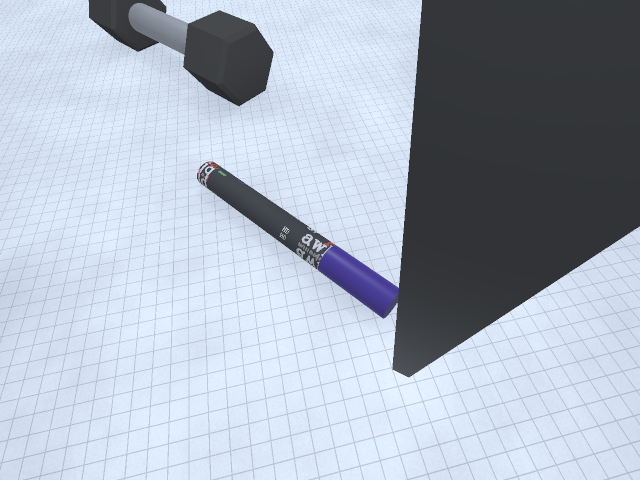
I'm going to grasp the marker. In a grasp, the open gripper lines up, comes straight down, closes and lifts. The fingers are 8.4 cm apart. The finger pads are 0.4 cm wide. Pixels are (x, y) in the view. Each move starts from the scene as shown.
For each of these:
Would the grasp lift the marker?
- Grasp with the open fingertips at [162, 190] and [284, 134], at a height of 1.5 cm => No
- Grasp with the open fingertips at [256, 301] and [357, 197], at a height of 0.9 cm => Yes
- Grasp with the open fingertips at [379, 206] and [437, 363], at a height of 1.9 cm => No
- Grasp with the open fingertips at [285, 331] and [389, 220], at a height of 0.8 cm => Yes
